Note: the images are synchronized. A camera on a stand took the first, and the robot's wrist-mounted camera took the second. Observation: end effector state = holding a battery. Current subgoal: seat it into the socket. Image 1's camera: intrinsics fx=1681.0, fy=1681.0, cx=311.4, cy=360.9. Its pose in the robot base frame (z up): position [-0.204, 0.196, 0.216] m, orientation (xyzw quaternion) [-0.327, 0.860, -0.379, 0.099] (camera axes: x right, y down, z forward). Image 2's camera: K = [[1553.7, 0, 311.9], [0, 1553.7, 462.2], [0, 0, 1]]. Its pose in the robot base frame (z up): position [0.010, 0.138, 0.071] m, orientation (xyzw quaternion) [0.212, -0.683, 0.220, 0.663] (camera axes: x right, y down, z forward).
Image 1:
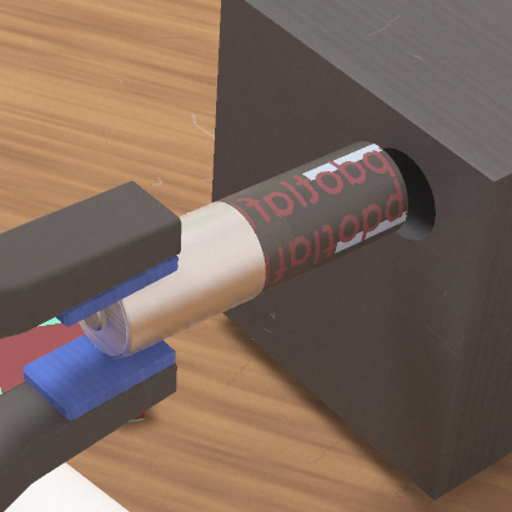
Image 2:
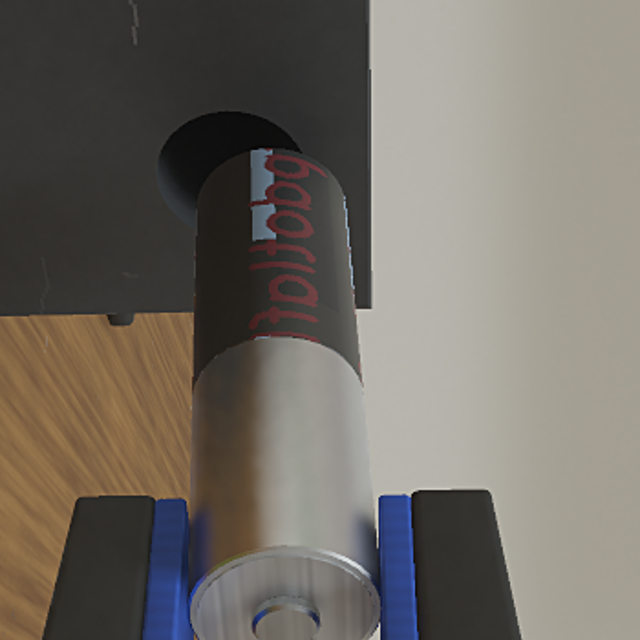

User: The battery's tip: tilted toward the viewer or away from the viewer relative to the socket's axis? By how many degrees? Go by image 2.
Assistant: 0 deg
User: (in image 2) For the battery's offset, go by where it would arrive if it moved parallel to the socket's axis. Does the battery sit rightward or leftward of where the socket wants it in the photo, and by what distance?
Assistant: Rightward, 4 mm
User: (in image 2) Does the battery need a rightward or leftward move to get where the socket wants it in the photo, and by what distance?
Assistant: Leftward, 4 mm
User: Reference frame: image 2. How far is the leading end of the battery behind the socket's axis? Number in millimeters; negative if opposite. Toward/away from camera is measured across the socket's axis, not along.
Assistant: 0
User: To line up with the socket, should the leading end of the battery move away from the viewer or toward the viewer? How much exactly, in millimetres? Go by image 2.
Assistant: 0 mm
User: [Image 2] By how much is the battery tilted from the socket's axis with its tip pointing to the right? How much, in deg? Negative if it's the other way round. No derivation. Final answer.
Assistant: -3
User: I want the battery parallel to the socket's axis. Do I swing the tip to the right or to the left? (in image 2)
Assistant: Right
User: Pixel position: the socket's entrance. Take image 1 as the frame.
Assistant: [401, 194]
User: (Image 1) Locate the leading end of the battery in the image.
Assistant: [376, 187]
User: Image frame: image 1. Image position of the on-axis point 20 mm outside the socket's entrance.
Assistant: [299, 244]
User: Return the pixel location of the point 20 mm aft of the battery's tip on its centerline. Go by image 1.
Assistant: [272, 233]
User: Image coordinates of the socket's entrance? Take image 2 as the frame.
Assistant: [232, 176]
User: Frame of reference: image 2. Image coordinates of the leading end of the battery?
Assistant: [271, 209]
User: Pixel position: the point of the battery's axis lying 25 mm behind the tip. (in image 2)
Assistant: [277, 385]
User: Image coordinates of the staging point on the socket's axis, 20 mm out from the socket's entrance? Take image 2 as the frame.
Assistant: [222, 305]
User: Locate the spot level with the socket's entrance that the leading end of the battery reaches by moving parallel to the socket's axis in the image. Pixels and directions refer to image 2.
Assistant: [272, 175]
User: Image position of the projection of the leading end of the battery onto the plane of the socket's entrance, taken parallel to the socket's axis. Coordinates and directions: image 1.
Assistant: [404, 173]
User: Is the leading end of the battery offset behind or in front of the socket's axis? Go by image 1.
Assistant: In front
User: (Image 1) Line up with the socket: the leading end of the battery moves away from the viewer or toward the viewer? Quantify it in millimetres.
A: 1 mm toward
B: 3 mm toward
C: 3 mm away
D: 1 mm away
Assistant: C
